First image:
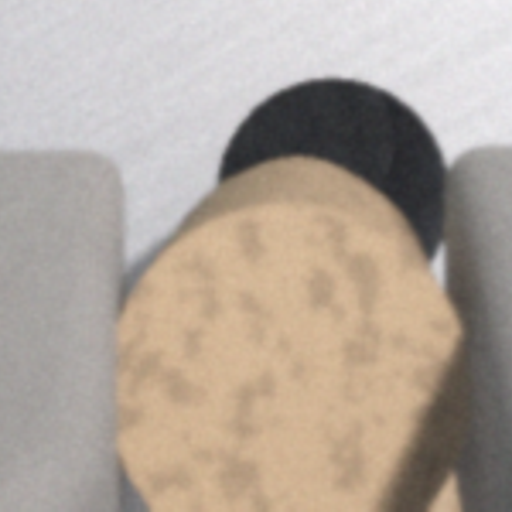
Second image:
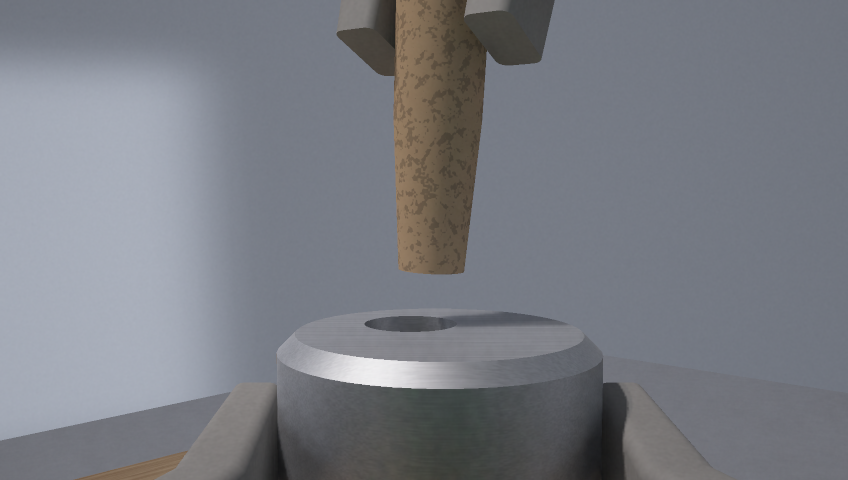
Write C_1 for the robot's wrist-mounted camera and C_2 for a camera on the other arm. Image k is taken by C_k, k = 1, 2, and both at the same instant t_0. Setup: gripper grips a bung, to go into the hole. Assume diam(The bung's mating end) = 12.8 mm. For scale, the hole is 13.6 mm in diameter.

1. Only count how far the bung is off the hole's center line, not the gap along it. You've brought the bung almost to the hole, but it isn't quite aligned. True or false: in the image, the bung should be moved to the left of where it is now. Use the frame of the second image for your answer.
True
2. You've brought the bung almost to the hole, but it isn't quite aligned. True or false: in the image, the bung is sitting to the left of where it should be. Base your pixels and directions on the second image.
False
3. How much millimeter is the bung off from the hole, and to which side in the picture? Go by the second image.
3.0 mm to the right
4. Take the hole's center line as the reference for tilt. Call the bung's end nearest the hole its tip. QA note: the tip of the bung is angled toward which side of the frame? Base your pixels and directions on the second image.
Left
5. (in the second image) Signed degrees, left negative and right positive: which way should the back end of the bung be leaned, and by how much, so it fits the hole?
-2°
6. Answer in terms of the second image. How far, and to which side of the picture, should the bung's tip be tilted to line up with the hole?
2° to the right
